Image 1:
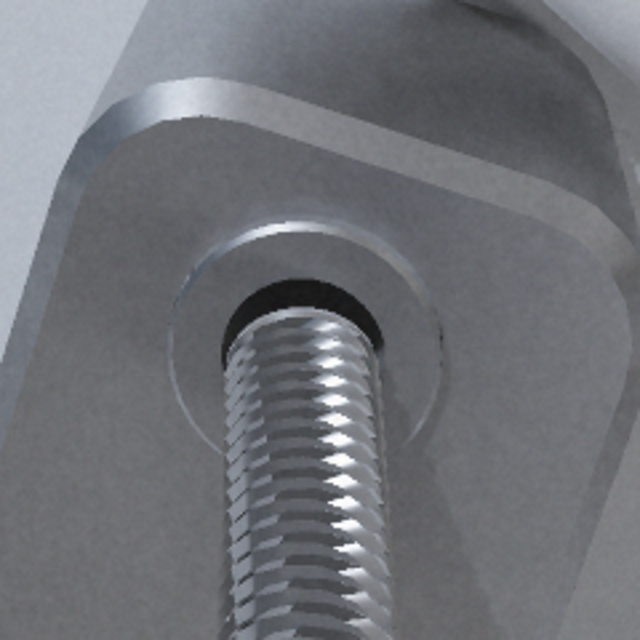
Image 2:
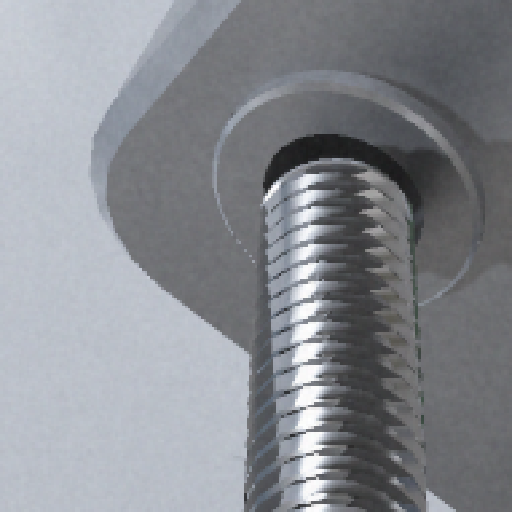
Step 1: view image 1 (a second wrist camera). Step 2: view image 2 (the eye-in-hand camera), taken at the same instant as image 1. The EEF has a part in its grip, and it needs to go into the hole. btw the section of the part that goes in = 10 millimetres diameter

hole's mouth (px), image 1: (303, 357)
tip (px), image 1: (301, 365)
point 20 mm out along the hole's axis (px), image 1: (280, 522)
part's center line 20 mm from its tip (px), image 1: (306, 618)
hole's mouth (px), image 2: (342, 203)
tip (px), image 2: (335, 217)
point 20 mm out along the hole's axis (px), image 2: (245, 439)
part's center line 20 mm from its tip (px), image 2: (335, 469)
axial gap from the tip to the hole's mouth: 1.4 mm
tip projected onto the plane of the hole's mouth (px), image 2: (341, 203)
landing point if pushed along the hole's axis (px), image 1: (302, 356)
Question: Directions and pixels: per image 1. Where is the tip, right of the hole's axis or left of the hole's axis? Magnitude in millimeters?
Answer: left, 0.1 mm
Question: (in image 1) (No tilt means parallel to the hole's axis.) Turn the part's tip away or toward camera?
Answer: away
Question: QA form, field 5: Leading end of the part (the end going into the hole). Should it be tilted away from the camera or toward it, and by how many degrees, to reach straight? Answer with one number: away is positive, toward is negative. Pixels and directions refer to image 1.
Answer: 14°
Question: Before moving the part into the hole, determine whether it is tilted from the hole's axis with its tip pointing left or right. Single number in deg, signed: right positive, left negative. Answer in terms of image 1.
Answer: -6
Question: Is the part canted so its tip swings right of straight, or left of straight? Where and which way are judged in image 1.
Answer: Left
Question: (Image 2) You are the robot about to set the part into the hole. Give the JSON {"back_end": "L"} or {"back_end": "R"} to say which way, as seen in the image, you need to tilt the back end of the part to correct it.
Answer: {"back_end": "L"}
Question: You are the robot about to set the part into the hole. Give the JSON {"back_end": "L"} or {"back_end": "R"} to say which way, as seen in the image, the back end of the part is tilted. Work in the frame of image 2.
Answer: {"back_end": "R"}
